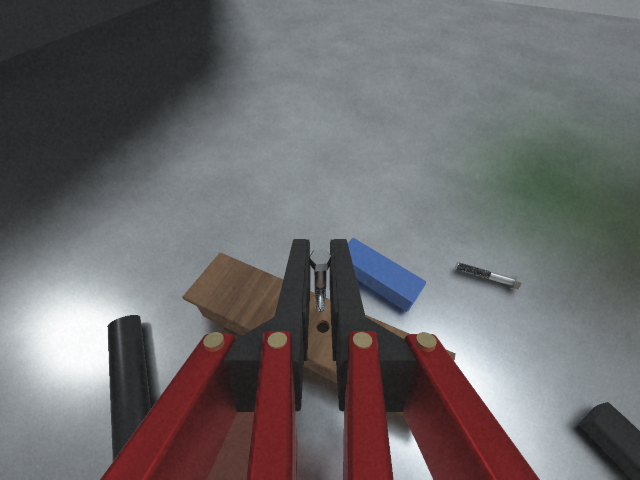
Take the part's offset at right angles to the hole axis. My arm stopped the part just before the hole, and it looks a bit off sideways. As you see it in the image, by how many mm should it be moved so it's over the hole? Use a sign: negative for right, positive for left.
-2 mm
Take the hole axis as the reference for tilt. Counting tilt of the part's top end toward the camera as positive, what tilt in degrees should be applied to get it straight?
4°
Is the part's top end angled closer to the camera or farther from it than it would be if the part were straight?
It's angled farther from the camera.
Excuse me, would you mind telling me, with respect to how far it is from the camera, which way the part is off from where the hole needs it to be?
Too far from the camera
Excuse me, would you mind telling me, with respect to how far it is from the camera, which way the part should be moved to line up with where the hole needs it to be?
Nearer the camera
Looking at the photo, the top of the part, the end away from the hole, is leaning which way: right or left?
left
